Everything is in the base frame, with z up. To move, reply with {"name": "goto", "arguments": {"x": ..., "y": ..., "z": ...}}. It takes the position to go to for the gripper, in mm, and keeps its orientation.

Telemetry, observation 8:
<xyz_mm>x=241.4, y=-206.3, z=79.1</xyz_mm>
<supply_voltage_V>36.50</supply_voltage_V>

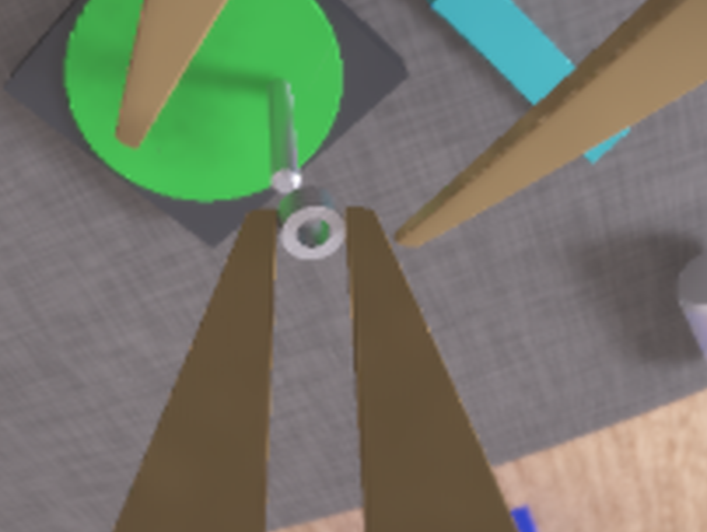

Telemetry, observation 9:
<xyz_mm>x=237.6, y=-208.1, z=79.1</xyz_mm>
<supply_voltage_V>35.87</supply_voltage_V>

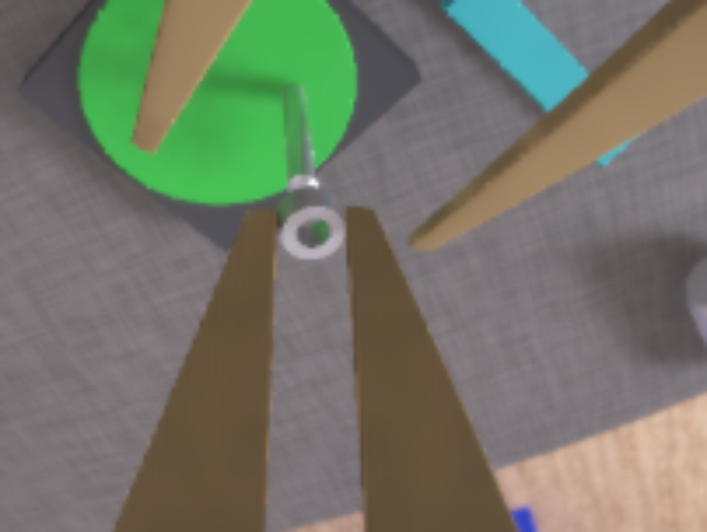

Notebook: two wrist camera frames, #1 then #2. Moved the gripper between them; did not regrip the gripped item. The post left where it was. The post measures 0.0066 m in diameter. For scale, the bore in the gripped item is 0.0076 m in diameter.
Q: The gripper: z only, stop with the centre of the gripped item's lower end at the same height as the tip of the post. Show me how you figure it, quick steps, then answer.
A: Now at x=237.6, y=-208.1, z=79.1
Move by x=0.0, y=0.0, z=-9.2
x: 237.6 + 0.0 = 237.6
y: -208.1 + 0.0 = -208.1
z: 79.1 - 9.2 = 69.9
Answer: {"name": "goto", "arguments": {"x": 237.6, "y": -208.1, "z": 69.9}}
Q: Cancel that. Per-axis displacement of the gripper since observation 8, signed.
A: x=-3.8, y=-1.8, z=0.0
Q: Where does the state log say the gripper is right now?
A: x=237.6, y=-208.1, z=79.1
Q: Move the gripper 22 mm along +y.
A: {"name": "goto", "arguments": {"x": 237.6, "y": -186.1, "z": 79.1}}
